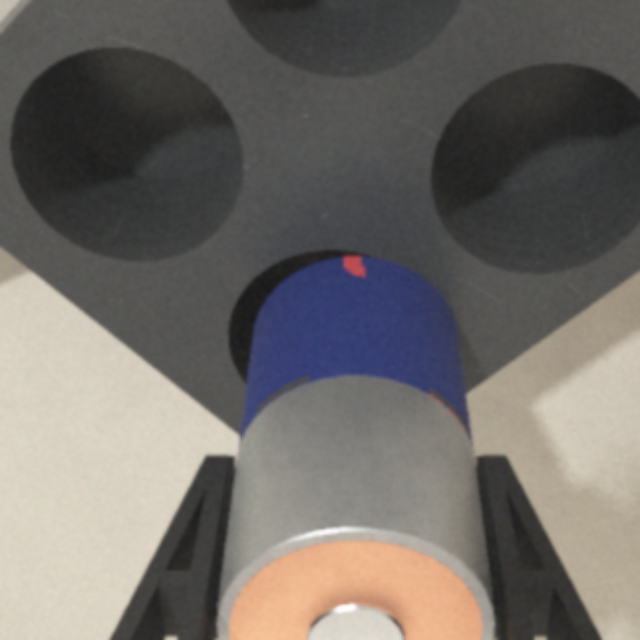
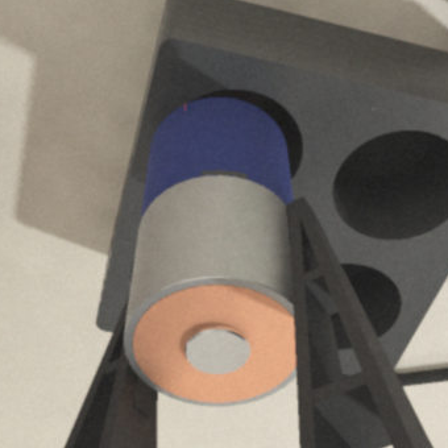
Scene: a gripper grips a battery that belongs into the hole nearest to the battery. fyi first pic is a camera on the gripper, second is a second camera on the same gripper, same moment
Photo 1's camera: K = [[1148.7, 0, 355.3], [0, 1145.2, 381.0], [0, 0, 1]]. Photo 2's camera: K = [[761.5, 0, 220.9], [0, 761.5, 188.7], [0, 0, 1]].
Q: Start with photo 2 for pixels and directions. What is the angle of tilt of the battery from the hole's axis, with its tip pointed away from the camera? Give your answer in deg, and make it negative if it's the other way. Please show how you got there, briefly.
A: If it were straight, the battery would be seen about 33° from end-on
It's seen about 33° from end-on
Its rear end leans 33 - 33 = 0°
Final answer: 0
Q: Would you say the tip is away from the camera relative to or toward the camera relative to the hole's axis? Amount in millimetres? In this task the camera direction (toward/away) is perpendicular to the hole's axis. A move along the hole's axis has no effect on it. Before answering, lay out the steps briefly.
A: Photo 2: tip at [218, 156], hole at [233, 151]
Photo 1: tip at [355, 344], hole at [332, 341]
Let g be the gap along the axis, d the offset away from photo 2's camera, and s the offset to the right in photo 2
s ≈ -3.5 mm
In photo 2 it looks 1.3 mm out along the axis: 0.54 g + 0.84 d + 0.01 s = 1.3
In photo 1 it looks 0.5 mm out along the axis: 0.55 g - 0.72 d - 0.41 s = 0.5
Solving: g = 0.2 mm, d = 1.5 mm
Final answer: away, 1.5 mm
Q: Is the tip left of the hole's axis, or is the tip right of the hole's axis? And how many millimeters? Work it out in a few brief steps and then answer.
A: Tip at [218, 156], hole at [233, 151]
Gap along the axis ≈ 0.2 mm
Pushed straight in, it lands at [218, 156]
Its miss has a component of 14.6 px left
Scale that way ≈ 4.16 px/mm
Offset = 14.6 / 4.16 = 3.5 mm
Final answer: left, 3.5 mm
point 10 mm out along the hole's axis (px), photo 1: [331, 377]
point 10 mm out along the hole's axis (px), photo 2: [233, 175]
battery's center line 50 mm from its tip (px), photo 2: [217, 303]
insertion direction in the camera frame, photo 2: [0.00, -0.58, 0.81]
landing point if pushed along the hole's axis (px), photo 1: [355, 344]
